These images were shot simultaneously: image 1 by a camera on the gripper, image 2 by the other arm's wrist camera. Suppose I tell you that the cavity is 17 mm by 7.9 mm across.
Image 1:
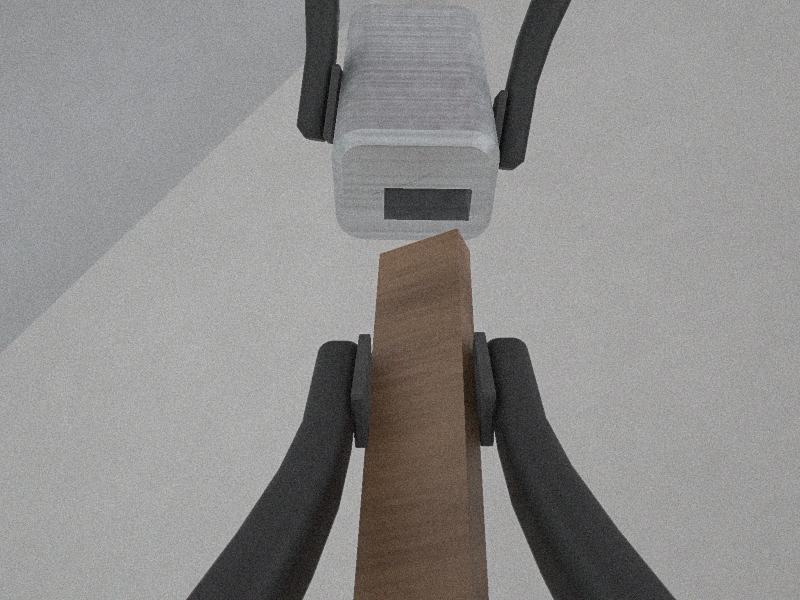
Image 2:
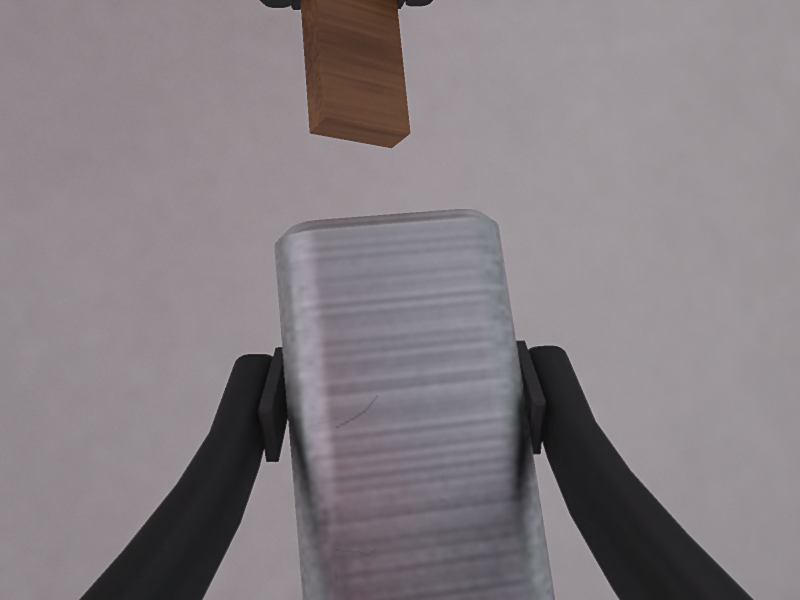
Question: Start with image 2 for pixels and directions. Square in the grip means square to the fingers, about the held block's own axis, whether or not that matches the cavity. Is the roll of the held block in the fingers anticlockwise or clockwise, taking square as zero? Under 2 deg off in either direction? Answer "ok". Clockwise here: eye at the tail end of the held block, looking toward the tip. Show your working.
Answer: Across its tip, its midline runs from [317, 125] to [401, 141]
Square in the fingers, that would run from [313, 134] to [407, 132]
So it's rolled about 23° anticlockwise
Answer: Anticlockwise

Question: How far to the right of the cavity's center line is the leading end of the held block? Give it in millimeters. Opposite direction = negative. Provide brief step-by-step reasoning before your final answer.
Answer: Tip at [360, 133], cavity at [365, 245]
Gap along the axis ≈ 17.0 mm
Pushed straight in, it lands at [372, 238]
Its miss has a component of 8.0 px to the right
Scale that way ≈ 6.57 px/mm
Offset = 8.0 / 6.57 = 1.2 mm
Answer: +1.2

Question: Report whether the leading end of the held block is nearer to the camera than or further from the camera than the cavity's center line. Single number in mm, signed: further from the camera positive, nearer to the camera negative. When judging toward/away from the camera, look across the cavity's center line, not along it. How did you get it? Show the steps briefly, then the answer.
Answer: Image 2: tip at [360, 133], cavity at [365, 245]
Image 1: tip at [424, 252], cavity at [427, 204]
Let g be the gap along the axis, d the offset away from image 2's camera, and s the offset to the right in image 2
s ≈ 1.2 mm
In image 2 it looks 17.2 mm out along the axis: 0.96 g - 0.28 d = 17.2
In image 1 it looks 8.2 mm out along the axis: 0.63 g + 0.77 d - 0.12 s = 8.2
Solving: g = 17.0 mm, d = -3.1 mm
Answer: -3.1

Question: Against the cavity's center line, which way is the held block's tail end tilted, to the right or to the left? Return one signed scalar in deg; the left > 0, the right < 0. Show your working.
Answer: Tip at [360, 133]
20 mm back along its center line: [350, 19]
If it were straight, that would be at [348, 18]
The difference has a component of 2.8 px to the right
At about 6.21 px/mm, that's 2.8 / 6.21 = 0.5 mm
Its tail end leans asin(0.5 / 20) = 1° that way, so its tip points to the left
Answer: -1

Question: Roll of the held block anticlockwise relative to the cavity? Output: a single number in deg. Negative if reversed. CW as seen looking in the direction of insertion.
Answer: +26

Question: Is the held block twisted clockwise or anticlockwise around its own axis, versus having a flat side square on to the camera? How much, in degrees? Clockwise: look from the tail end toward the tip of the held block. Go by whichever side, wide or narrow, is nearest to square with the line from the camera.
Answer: Anticlockwise, 31 deg
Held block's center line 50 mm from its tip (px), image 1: [421, 527]
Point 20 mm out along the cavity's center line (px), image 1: [429, 277]
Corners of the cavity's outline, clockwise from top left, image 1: [383, 187], [472, 189], [468, 220], [384, 219]
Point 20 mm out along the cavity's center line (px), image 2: [352, 125]
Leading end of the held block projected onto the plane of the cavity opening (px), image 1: [423, 191]
